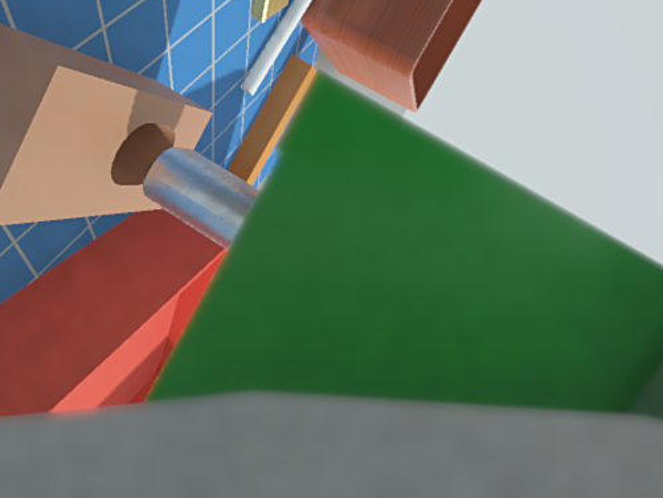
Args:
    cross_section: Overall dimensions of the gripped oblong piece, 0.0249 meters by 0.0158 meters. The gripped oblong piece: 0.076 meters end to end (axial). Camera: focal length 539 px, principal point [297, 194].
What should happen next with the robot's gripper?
It's lined up and straight, so push it straight in.
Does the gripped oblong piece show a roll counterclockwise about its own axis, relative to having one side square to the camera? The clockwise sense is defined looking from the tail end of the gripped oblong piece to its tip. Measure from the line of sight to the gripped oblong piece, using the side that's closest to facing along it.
yes
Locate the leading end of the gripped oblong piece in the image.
[167, 170]
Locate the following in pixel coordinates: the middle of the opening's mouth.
[145, 155]
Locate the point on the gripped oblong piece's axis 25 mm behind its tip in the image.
[241, 217]
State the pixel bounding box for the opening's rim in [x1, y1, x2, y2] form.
[111, 122, 175, 185]
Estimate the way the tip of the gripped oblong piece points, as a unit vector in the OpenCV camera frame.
[-0.84, -0.50, 0.20]
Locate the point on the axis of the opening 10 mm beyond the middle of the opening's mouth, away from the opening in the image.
[173, 173]
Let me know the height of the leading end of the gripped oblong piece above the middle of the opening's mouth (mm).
7.9 mm
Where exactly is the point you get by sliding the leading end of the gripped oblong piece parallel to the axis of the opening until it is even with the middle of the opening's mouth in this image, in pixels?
[145, 156]
